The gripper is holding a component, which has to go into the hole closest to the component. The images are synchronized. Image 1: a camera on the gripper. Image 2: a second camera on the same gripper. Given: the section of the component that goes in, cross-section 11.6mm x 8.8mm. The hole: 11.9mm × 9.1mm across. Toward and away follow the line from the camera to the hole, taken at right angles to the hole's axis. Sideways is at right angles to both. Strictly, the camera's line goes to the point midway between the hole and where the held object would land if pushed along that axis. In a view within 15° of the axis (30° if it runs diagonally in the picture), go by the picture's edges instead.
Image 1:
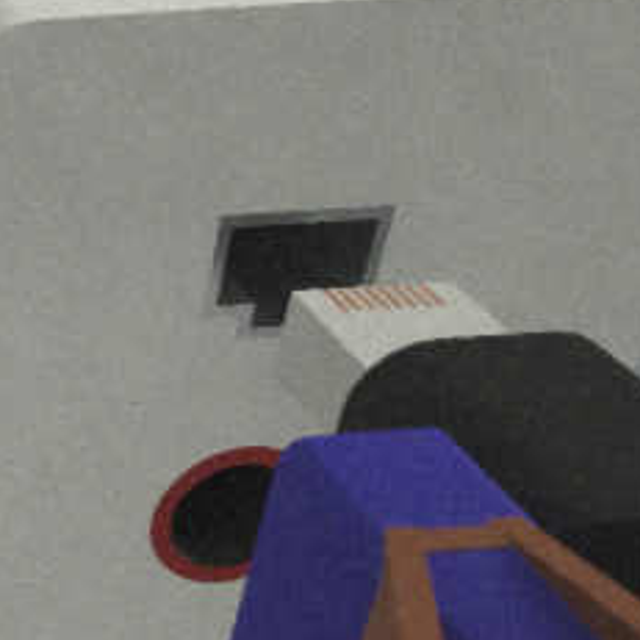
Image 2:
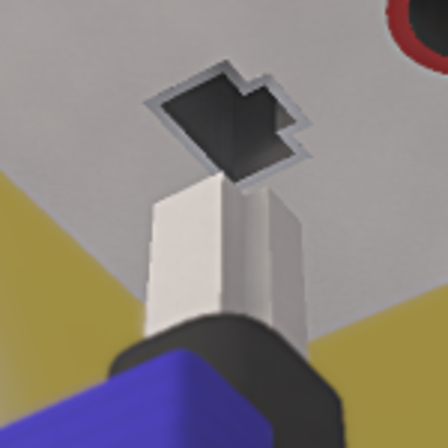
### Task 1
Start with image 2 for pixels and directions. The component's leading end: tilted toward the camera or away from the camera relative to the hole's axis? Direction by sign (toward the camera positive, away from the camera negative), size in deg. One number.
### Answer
0
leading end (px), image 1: (357, 325)
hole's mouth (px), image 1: (295, 263)
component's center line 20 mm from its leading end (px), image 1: (496, 465)
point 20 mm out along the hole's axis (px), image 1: (410, 377)
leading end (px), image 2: (228, 227)
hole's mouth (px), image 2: (228, 129)
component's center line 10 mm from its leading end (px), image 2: (227, 329)
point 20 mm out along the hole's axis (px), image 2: (226, 313)
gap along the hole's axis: 0.0116 m
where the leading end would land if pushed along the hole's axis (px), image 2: (228, 128)
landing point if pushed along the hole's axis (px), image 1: (296, 263)

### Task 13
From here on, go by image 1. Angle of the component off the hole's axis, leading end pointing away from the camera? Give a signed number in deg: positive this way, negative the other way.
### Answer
0
